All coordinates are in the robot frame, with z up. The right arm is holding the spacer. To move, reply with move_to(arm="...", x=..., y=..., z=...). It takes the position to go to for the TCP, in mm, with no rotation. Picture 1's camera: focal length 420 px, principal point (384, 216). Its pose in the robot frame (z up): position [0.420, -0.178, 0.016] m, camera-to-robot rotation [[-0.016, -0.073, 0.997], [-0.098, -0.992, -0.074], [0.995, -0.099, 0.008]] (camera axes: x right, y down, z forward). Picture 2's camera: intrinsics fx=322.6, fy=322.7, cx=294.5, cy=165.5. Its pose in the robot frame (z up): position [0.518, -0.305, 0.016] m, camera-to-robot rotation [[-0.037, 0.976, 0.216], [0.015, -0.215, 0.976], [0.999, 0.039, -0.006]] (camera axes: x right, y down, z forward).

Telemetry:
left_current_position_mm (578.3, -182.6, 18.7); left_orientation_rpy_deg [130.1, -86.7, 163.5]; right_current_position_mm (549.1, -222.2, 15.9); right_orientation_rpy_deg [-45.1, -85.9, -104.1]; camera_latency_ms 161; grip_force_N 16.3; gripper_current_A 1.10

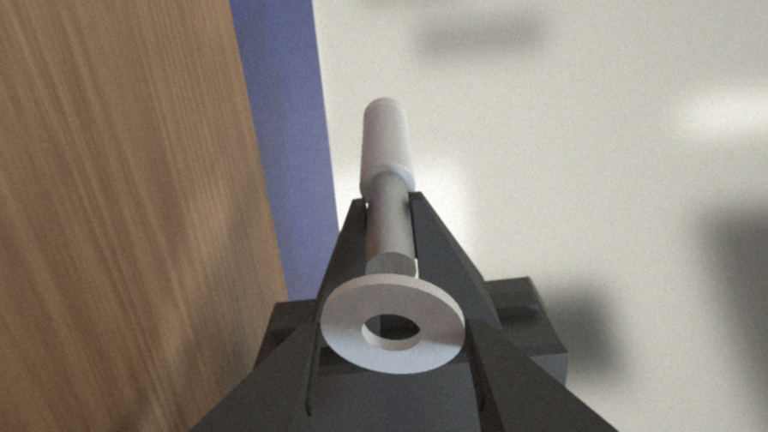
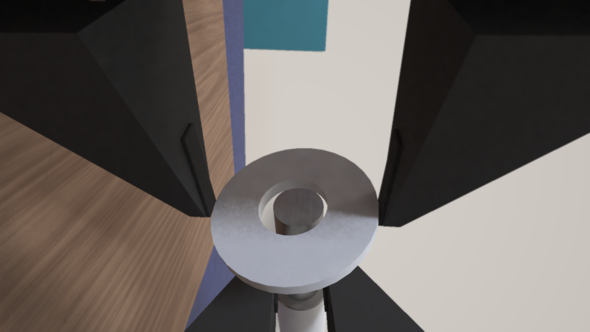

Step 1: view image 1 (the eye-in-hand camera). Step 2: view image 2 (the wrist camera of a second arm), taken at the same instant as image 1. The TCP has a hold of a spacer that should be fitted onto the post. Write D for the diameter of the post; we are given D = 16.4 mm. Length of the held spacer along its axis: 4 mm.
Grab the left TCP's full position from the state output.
(578.3, -182.6, 18.7)
